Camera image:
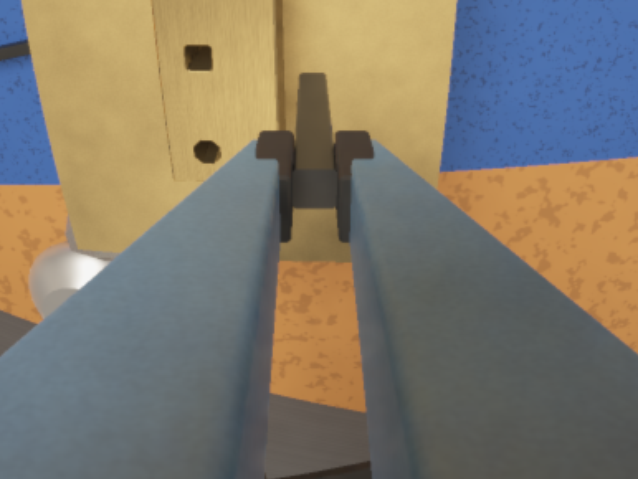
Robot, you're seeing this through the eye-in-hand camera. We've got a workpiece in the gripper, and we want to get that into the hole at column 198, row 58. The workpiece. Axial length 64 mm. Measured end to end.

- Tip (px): [312, 86]
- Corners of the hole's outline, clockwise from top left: [183, 45], [210, 45], [212, 71], [185, 70]
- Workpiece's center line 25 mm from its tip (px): [313, 115]
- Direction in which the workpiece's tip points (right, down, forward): [0.00, -0.27, 0.96]
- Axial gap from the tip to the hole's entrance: 18 mm
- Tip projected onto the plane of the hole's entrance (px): [314, 59]
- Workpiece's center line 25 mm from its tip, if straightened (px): [308, 135]

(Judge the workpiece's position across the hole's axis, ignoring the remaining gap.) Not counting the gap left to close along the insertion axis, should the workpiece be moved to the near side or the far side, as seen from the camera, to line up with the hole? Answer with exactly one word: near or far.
far

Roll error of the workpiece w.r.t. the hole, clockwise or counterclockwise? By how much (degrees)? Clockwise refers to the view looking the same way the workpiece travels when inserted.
0 degrees

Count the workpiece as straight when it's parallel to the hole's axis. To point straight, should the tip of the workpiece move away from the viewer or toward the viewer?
toward

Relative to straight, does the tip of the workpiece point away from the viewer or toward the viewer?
away
